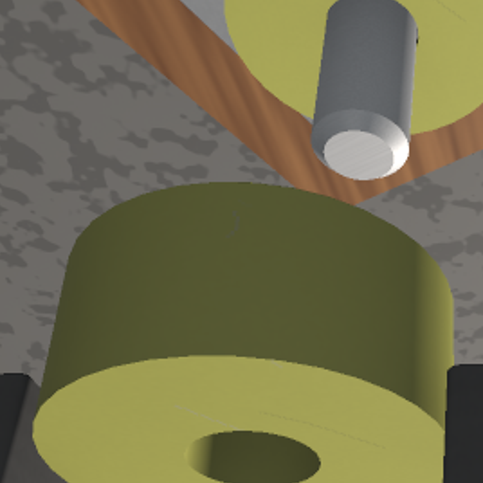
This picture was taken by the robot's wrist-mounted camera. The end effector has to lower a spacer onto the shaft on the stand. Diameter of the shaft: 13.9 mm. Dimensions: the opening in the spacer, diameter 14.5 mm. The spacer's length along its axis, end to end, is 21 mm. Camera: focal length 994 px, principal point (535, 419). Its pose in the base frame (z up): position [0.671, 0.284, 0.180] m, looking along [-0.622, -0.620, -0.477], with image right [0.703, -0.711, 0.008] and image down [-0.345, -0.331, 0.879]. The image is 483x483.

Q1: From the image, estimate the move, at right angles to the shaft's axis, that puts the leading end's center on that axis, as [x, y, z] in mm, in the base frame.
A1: [-1.1, -11.0, 0.0]

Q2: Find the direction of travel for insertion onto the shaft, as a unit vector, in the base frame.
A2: [0.00, 0.00, -1.00]

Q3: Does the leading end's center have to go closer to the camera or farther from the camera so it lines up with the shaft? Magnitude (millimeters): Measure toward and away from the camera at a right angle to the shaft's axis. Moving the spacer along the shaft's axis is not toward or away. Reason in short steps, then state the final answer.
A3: Leading end at (268, 304), shaft at (359, 156)
Gap along the axis ≈ 31.8 mm
Pushed straight on, it lands at (296, 111)
Its miss has a component of 32.4 px closer to the camera
Scale that way ≈ 5.11 px/mm
Offset = 32.4 / 5.11 = 6.3 mm
Answer: Farther, 6.3 mm

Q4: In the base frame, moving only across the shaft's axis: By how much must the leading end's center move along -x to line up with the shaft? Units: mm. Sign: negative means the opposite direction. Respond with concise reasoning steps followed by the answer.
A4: Move right ≈ 9.1 mm, along [0.49, -0.87, 0.00]
Move farther from the camera ≈ 6.3 mm, along [-0.87, -0.49, 0.00]
x: 9.1 × 0.49 + 6.3 × -0.87 = -1.0 mm
Answer: +1.0

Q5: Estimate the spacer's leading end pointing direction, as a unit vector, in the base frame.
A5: [-0.02, 0.04, -1.00]

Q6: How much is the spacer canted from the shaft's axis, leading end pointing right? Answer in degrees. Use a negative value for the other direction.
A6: -2

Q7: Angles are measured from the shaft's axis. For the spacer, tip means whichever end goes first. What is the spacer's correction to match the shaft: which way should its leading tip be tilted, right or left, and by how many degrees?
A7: Right, 2 degrees

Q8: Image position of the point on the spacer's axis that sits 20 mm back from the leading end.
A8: (254, 454)

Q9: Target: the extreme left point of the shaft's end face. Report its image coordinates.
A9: (323, 149)

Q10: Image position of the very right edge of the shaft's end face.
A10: (393, 162)

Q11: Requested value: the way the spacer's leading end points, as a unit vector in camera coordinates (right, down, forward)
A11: [-0.05, -0.88, 0.46]

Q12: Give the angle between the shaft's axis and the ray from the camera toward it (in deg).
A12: 47°
